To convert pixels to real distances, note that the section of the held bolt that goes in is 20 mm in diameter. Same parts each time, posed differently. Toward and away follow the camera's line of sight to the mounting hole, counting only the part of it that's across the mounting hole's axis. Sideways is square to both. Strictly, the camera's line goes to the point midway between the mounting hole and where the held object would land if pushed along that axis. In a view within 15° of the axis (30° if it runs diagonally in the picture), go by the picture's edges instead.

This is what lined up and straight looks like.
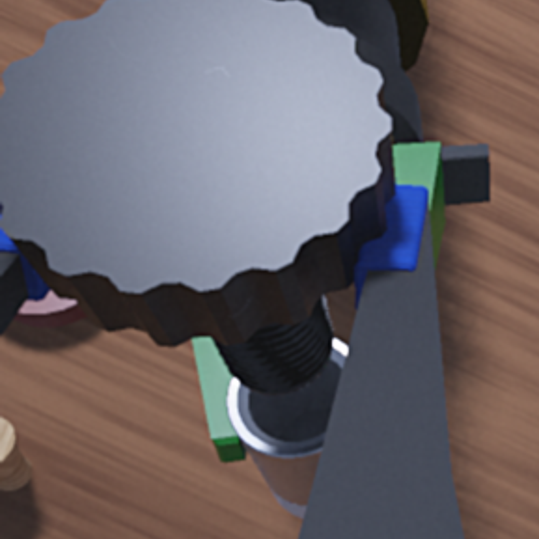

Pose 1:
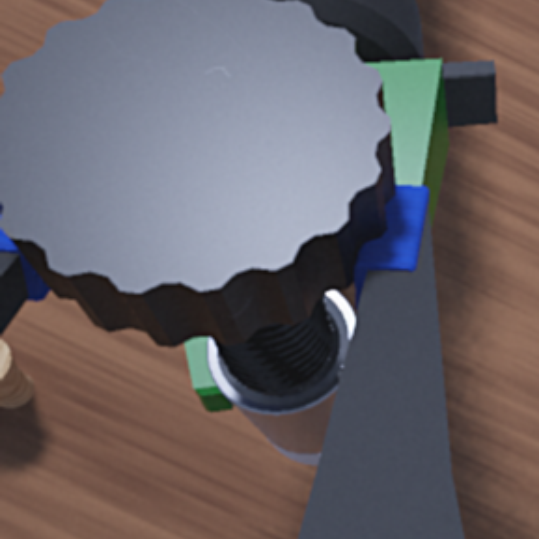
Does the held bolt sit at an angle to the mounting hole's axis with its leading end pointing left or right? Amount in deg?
1° left
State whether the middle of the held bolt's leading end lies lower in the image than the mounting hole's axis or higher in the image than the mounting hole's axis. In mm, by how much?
1.8 mm lower
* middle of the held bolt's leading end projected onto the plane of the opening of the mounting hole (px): [283, 351]
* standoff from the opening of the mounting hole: 2.3 mm

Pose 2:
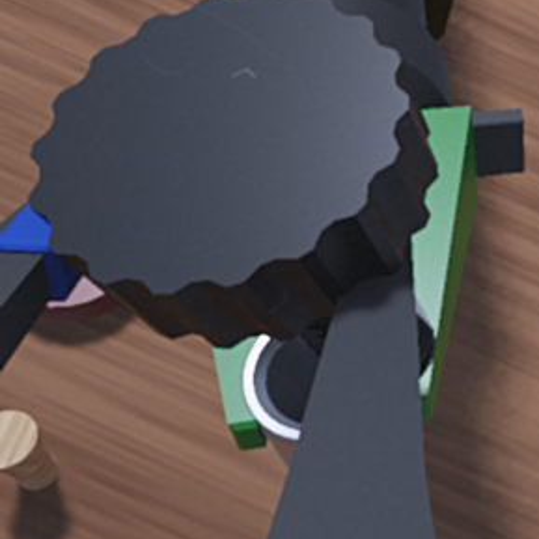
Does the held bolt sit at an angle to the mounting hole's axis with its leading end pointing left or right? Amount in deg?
10° right
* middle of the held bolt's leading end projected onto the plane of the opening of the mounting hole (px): [388, 357]
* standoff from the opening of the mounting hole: 3.1 mm

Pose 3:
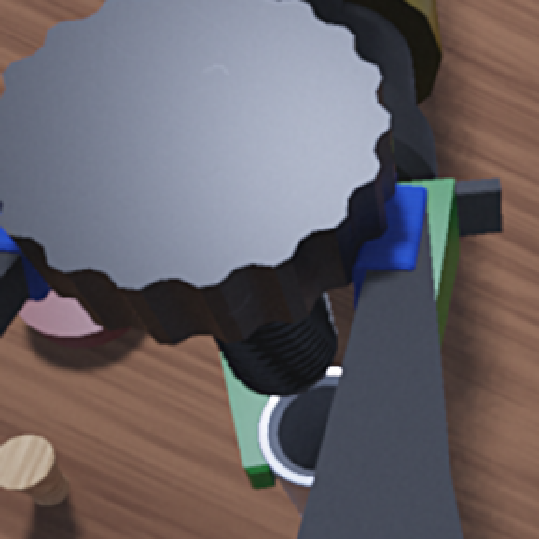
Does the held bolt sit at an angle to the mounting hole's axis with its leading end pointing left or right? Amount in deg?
1° left
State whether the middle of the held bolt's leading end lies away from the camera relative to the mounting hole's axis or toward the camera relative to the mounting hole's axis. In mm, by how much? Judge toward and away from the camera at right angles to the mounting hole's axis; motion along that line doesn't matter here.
1.6 mm away
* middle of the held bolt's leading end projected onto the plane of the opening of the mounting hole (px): [315, 421]
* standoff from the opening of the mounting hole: 41.6 mm

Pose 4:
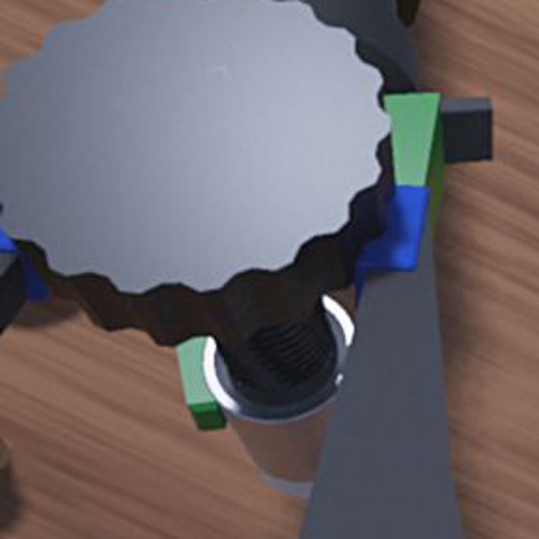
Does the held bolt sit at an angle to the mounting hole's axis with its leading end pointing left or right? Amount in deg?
0°
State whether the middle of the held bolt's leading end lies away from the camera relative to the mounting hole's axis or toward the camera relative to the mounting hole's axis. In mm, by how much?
0.1 mm away
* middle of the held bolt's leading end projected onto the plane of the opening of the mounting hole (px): [282, 351]
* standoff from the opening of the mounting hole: 1.5 mm

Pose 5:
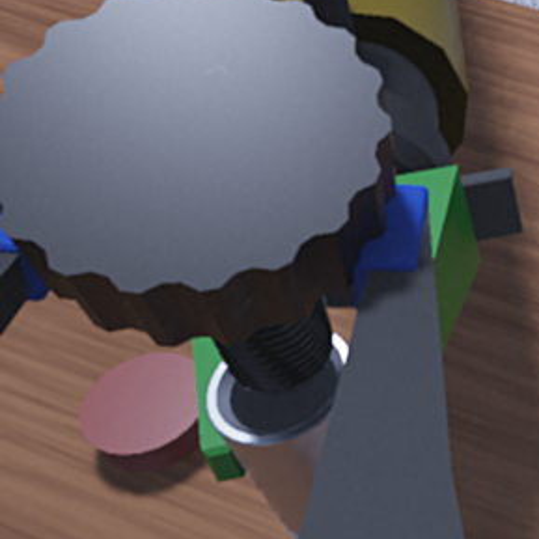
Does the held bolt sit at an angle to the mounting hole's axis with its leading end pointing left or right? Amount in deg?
3° left
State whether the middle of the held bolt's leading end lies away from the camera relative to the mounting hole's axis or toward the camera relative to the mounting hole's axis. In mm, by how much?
0.7 mm away
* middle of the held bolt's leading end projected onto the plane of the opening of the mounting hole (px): [293, 370]
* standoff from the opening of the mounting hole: 7.7 mm

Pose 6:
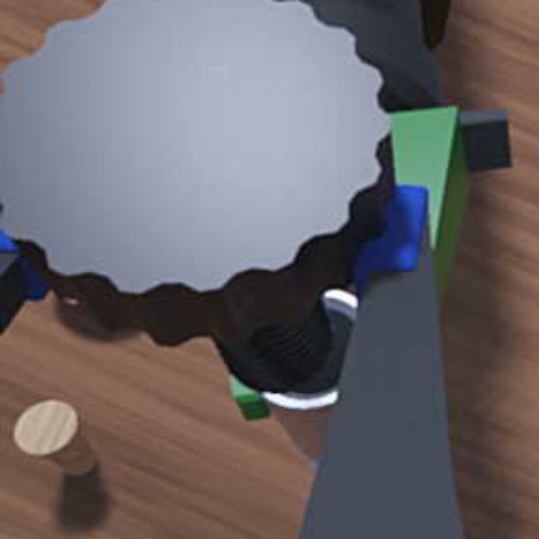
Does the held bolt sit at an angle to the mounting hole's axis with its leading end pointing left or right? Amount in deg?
4° left
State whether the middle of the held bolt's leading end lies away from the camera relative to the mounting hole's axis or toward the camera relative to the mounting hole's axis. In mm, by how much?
7.4 mm toward
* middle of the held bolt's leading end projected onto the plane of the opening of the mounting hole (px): [304, 386]
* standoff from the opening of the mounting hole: 20.5 mm

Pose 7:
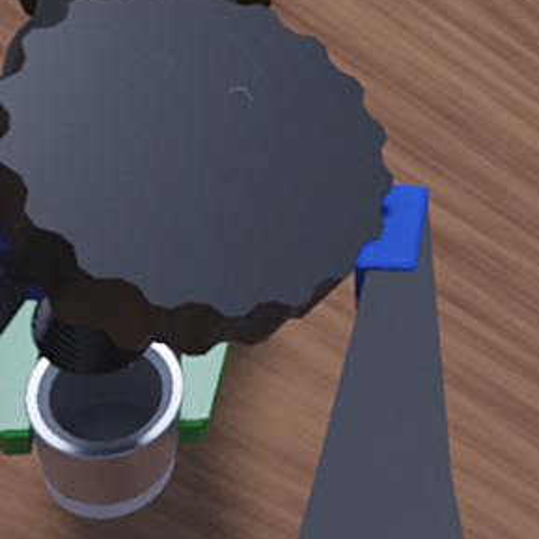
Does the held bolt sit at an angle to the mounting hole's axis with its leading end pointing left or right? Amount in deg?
12° left
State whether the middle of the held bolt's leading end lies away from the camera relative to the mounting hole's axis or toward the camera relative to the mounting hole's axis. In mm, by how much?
2.6 mm away
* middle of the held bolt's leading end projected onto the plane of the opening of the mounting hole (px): [97, 379]
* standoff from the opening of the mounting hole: 29.1 mm
